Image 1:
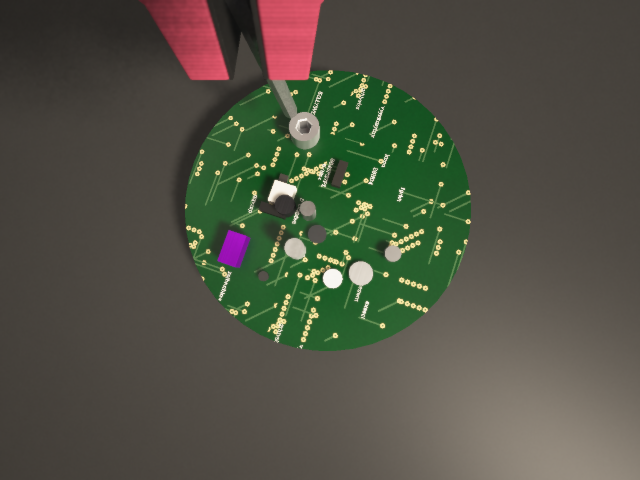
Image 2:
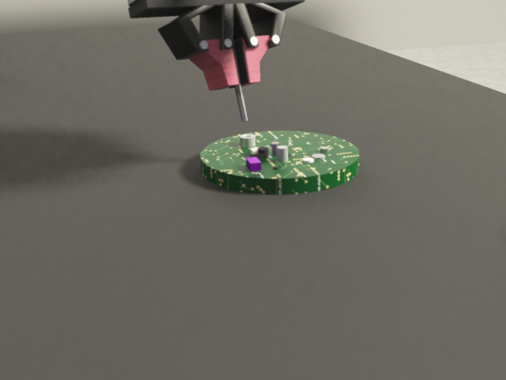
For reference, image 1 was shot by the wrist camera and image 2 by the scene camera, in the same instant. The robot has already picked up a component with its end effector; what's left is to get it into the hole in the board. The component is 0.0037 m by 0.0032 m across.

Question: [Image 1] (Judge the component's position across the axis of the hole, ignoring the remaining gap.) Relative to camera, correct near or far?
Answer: Far
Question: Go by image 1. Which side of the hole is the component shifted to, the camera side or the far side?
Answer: The camera side, 1.2 mm.
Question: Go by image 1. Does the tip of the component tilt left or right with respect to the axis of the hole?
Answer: right
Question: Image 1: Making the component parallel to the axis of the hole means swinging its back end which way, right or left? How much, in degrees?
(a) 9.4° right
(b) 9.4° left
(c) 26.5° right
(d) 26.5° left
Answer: a
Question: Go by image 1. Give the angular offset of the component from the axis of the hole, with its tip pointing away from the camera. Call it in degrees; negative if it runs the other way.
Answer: -4.4
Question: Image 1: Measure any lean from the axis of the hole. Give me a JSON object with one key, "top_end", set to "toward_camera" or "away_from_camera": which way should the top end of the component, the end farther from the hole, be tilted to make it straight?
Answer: {"top_end": "toward_camera"}
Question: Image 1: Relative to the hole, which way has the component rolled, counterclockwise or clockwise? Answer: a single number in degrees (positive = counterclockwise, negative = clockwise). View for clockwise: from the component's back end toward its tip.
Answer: 19.1
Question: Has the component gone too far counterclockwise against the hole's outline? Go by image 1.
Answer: Yes
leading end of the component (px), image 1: [291, 112]
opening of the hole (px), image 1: [304, 126]
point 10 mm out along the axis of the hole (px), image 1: [301, 106]
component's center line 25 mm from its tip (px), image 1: [251, 28]
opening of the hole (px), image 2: [247, 136]
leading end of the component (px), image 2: [244, 121]
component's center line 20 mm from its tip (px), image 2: [237, 87]
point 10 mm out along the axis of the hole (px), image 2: [246, 119]
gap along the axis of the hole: 9.9 mm
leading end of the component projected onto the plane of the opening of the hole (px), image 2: [245, 137]
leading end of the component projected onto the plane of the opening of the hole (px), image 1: [295, 131]
